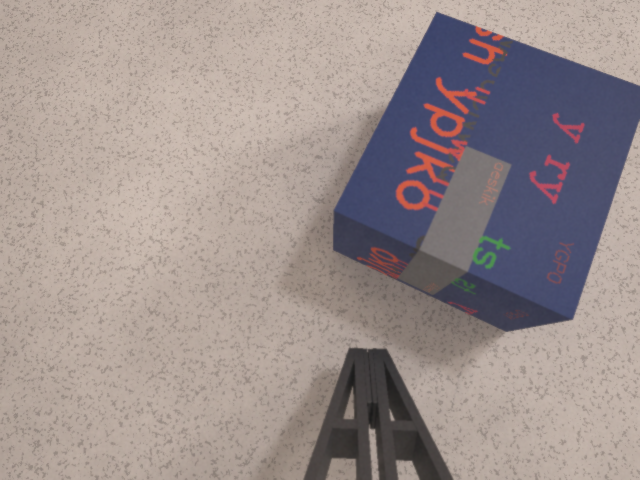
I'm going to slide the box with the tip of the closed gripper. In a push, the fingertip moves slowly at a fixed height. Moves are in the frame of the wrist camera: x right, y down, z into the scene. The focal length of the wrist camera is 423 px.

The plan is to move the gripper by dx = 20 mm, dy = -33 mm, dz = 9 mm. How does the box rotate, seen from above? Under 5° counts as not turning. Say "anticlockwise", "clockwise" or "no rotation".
no rotation
